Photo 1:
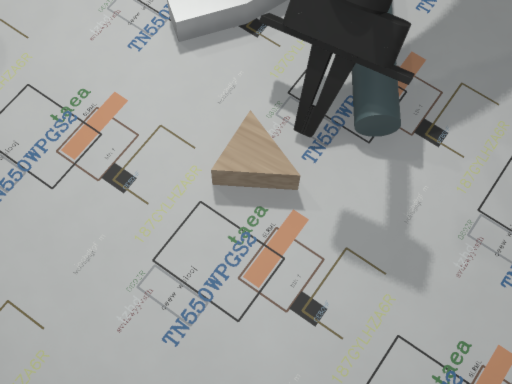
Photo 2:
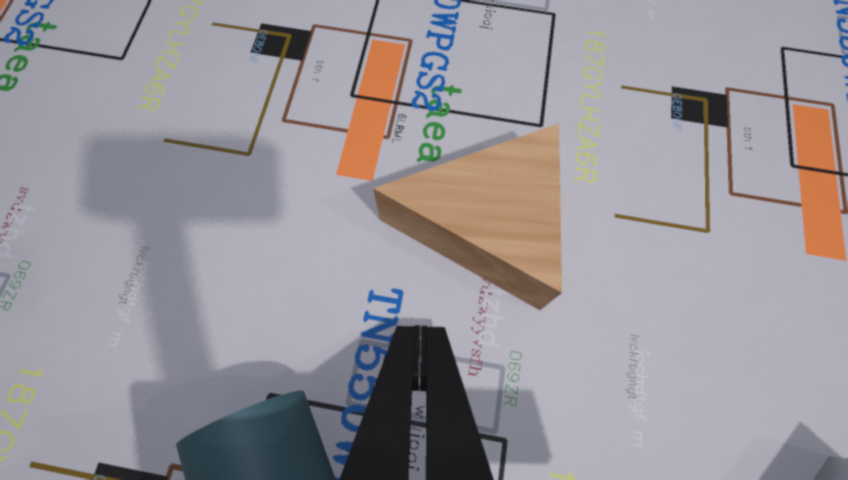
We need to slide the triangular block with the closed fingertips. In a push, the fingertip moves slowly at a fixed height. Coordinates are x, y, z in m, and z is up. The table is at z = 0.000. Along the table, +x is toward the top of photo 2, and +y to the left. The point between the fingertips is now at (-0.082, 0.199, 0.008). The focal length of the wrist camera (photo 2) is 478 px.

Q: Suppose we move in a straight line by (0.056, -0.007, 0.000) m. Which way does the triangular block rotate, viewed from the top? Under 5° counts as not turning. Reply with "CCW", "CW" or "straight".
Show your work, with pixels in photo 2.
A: The push goes from (420, 332) to (440, 184).
In photo 2, it goes mostly up.
The center of mass is at (491, 214). Projected to the push's height, it's at (489, 220).
The push's line passes left of the center of mass.
Pushing up, left of the center of mass, turns it clockwise.
Answer: CW

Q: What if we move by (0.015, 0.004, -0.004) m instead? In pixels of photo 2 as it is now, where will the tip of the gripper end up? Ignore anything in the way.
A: (409, 290)

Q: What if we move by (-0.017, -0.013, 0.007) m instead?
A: (461, 385)
